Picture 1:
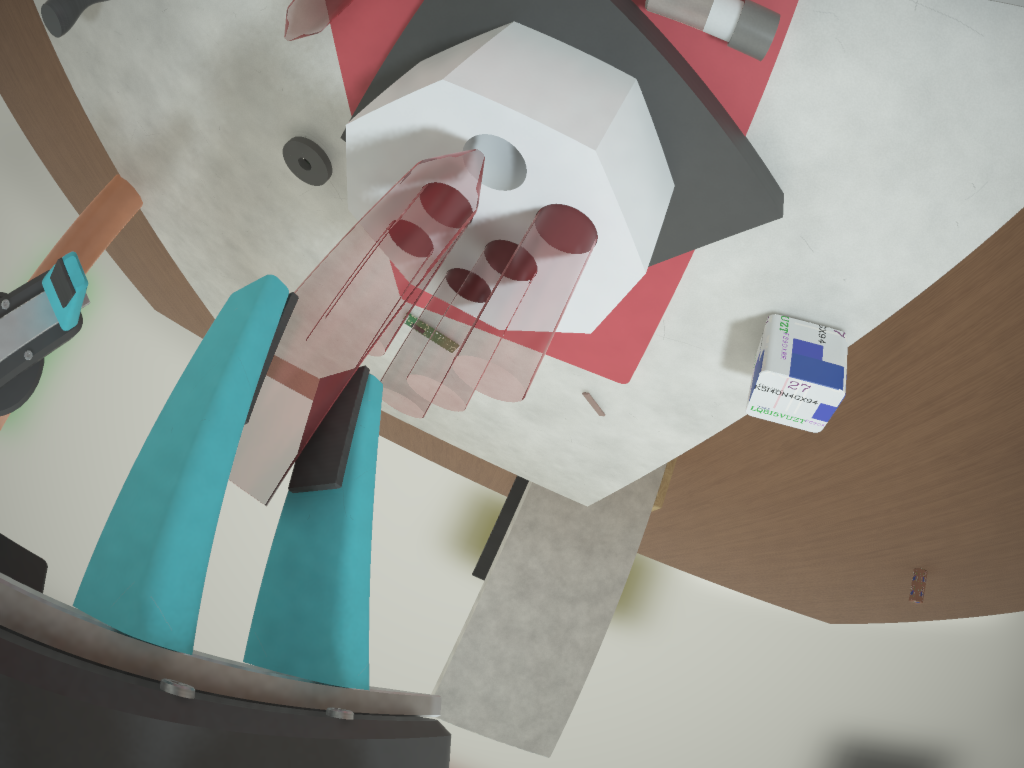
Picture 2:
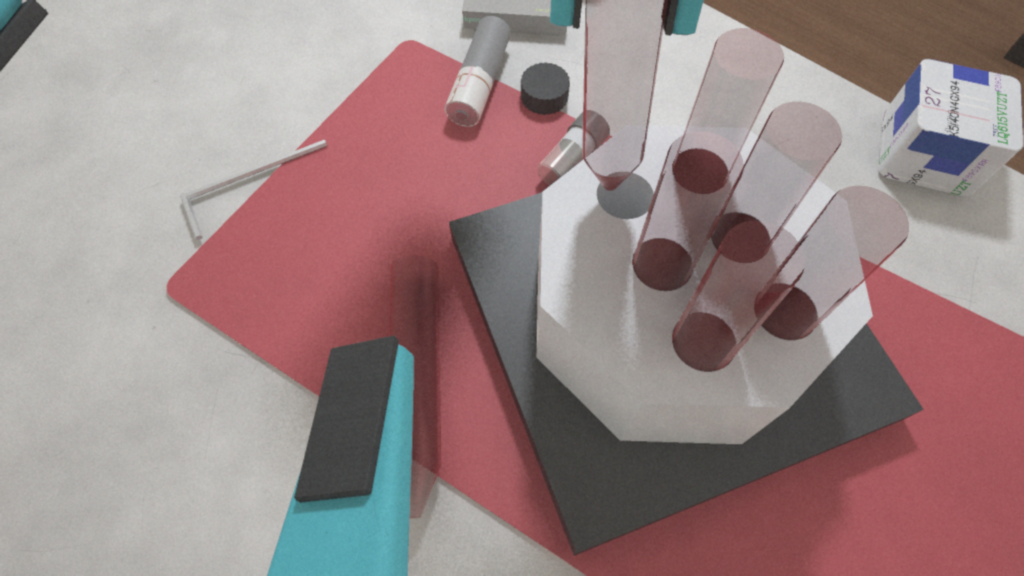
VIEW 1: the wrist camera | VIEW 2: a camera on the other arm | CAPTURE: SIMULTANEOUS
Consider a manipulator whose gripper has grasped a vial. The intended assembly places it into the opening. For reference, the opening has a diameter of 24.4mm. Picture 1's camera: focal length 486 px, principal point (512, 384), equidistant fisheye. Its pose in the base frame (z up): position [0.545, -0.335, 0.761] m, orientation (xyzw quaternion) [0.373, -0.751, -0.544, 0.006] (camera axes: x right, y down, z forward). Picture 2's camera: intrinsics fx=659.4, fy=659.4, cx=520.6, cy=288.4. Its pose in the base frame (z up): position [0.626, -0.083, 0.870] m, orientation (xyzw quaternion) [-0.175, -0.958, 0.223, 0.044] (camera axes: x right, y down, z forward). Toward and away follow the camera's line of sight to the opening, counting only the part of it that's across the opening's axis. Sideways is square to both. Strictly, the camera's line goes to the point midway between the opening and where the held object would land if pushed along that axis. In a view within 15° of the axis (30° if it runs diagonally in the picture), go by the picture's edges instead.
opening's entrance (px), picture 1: (494, 163)
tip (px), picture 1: (476, 156)
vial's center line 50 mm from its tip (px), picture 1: (390, 251)
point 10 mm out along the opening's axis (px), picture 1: (481, 180)
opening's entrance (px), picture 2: (625, 194)
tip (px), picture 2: (610, 184)
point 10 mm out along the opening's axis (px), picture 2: (628, 180)
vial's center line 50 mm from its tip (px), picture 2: (617, 99)
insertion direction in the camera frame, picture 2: [-0.01, 0.44, 0.90]
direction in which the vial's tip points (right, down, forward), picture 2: [0.07, 0.46, 0.89]
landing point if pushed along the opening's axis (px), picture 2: (608, 193)
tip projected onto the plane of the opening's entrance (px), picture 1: (485, 146)
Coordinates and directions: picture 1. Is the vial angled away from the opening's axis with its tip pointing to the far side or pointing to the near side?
far side
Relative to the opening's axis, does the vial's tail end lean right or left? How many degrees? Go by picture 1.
left, 3 deg
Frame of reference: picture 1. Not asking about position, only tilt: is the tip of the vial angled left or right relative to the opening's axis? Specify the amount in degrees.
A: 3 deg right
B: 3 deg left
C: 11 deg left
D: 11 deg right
A
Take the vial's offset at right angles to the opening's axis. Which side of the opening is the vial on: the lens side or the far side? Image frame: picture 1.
the lens side
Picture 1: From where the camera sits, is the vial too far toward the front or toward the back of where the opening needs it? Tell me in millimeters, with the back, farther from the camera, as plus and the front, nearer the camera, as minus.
-4 mm
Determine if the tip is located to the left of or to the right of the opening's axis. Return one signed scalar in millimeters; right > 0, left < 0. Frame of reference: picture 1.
-6
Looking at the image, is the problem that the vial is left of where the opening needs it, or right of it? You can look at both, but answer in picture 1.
It's left of it.
